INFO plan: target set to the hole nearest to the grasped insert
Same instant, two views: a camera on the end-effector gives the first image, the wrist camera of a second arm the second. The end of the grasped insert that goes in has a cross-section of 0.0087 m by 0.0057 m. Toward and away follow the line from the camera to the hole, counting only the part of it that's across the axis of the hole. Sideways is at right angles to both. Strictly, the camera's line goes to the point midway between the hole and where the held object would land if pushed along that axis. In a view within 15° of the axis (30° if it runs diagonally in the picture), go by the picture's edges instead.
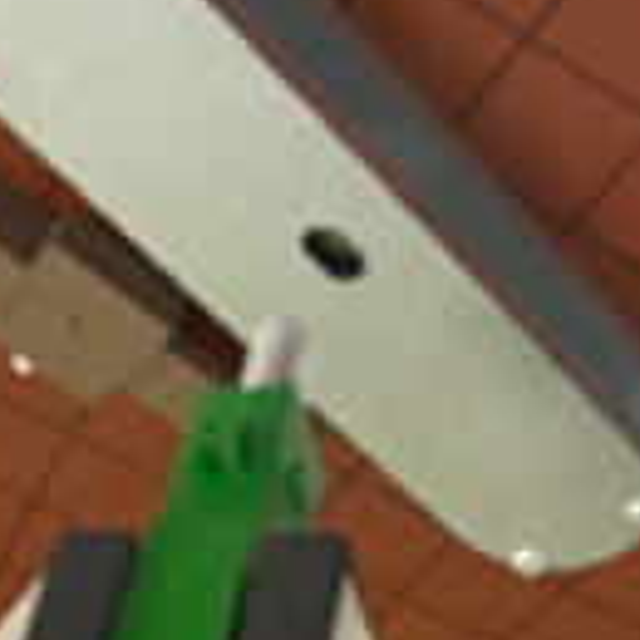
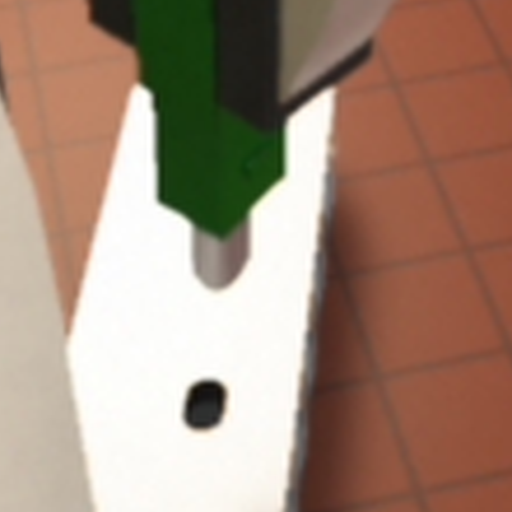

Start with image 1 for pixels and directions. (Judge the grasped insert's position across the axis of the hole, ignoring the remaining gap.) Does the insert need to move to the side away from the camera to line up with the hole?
Yes
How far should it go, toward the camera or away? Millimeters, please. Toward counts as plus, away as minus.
-4.5 mm
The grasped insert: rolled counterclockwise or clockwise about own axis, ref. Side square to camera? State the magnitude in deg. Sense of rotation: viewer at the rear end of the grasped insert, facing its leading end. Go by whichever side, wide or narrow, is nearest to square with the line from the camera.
Counterclockwise, 25.6°
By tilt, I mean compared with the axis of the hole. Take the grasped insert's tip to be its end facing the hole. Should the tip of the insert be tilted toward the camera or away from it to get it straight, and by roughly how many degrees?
Toward the camera, 2.7°
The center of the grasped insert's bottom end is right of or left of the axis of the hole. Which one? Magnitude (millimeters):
Left, 1.5 mm
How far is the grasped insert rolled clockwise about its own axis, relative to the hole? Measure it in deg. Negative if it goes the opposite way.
29.9
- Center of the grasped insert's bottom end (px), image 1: [290, 337]
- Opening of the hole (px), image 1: [333, 254]
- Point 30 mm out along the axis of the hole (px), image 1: [273, 436]
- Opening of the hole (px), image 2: [205, 404]
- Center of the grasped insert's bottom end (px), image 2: [222, 276]
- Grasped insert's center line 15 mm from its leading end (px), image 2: [221, 187]
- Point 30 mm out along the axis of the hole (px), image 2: [186, 241]
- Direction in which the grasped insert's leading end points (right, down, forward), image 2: [-0.02, 0.74, 0.68]
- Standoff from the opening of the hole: 20.1 mm
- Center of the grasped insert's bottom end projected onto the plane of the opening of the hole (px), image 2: [232, 382]
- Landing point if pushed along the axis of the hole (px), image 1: [331, 221]
